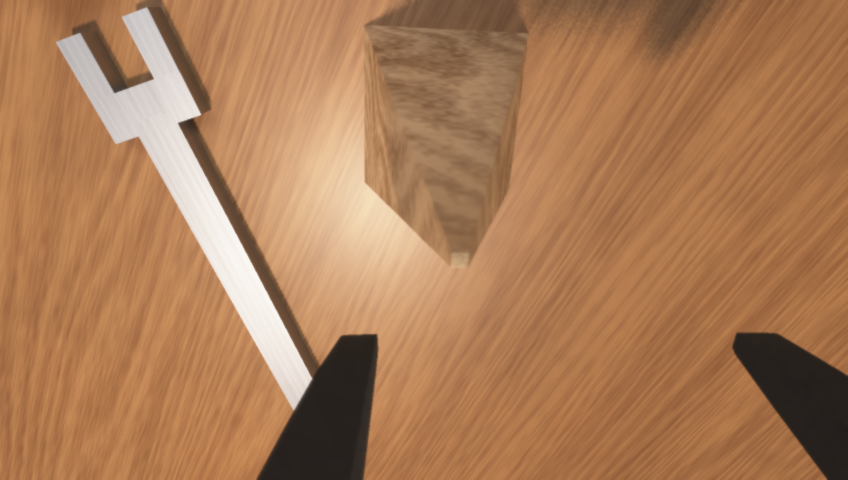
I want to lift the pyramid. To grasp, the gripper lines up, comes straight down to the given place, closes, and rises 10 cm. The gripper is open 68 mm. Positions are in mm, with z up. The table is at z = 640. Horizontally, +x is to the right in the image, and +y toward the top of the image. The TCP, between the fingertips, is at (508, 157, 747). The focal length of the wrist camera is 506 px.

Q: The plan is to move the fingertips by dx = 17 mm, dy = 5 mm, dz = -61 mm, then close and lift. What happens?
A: A finger hits the pyramid on the way in.

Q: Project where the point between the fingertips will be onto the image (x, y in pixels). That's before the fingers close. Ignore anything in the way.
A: (566, 201)

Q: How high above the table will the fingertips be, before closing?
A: 46 mm
